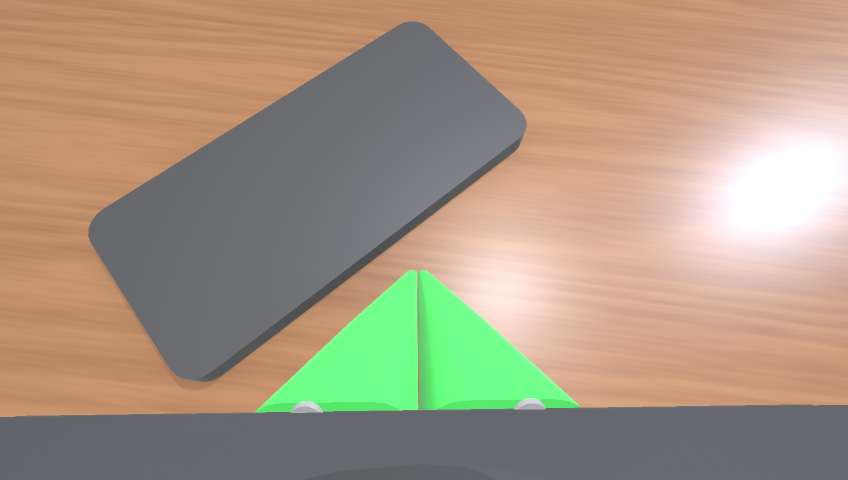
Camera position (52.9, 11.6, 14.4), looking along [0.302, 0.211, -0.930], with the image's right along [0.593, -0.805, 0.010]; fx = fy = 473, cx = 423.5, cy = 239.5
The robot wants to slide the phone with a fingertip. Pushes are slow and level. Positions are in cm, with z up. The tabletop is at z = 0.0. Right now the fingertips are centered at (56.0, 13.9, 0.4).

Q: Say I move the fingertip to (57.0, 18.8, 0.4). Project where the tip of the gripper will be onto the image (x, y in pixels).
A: (320, 182)

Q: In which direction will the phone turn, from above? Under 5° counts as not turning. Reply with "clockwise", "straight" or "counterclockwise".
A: straight

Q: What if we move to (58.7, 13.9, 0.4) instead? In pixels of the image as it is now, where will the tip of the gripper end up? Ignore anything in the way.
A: (468, 226)

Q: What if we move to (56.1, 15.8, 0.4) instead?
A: (374, 253)

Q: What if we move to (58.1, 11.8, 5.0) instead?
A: (552, 212)
